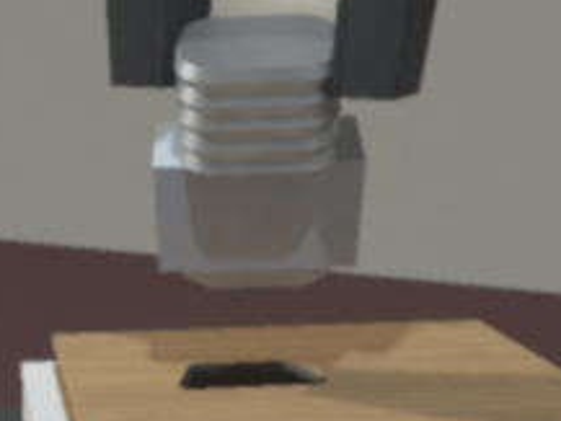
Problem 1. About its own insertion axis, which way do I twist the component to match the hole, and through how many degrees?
Counterclockwise, through 13.3 degrees.

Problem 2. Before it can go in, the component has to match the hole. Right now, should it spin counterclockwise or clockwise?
counterclockwise

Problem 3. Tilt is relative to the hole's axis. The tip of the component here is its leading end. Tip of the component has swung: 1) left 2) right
2

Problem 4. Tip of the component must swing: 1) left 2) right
1

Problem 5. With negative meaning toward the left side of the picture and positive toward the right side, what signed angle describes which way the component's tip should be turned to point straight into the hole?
-2.2°

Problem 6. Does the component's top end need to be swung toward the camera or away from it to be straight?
The top end needs to be swung away from the camera.

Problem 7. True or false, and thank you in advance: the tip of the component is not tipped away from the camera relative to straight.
False
